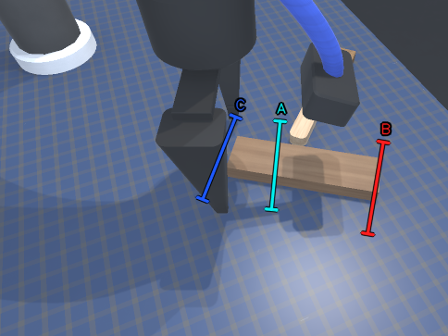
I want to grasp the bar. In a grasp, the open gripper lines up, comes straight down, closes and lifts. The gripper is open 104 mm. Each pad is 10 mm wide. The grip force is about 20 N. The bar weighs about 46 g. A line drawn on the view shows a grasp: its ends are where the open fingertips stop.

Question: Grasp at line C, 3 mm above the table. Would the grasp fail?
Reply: Yes.
